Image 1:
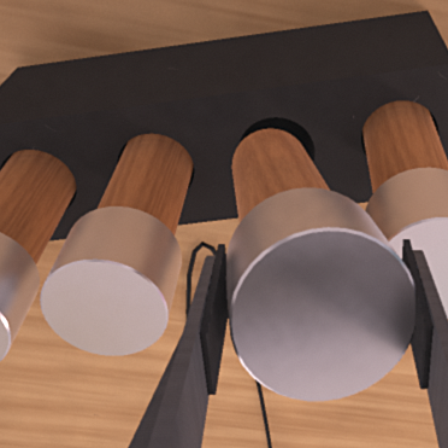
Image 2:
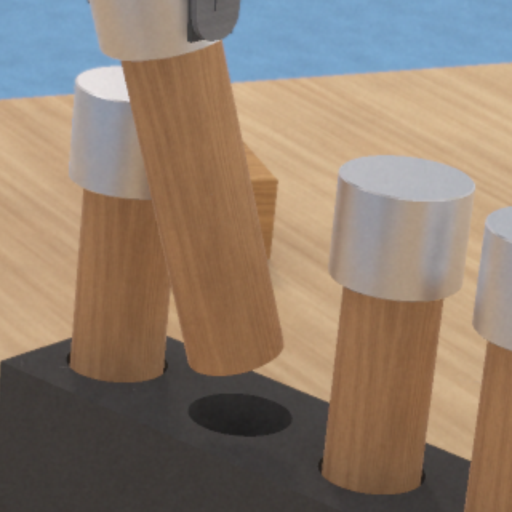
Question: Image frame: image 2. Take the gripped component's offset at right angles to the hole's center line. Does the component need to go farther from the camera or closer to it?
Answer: Farther from the camera, by 4.6 mm.
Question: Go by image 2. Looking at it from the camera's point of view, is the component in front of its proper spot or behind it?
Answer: front
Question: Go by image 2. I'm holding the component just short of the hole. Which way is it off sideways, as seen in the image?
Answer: Left.
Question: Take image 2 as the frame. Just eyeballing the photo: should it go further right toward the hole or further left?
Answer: It should go further right.
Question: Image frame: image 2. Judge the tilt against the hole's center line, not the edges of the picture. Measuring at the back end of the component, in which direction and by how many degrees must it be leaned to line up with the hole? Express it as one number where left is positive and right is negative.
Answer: -16°
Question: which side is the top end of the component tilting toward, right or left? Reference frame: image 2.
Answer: left
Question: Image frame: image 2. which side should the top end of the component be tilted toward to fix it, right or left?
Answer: right
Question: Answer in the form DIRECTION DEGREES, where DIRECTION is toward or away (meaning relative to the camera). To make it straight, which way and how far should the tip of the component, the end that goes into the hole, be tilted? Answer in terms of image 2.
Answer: toward 5
